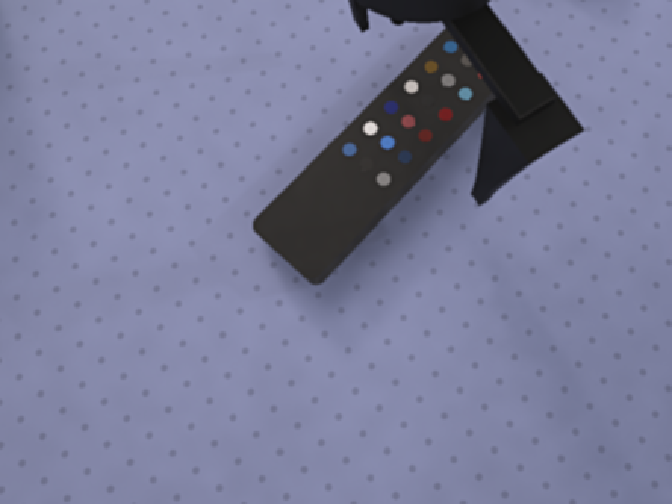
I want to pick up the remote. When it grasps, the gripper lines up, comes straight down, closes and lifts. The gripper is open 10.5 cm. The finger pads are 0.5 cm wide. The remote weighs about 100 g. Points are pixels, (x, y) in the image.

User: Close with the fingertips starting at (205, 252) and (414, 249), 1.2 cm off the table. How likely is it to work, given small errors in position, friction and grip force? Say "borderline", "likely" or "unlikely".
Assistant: unlikely
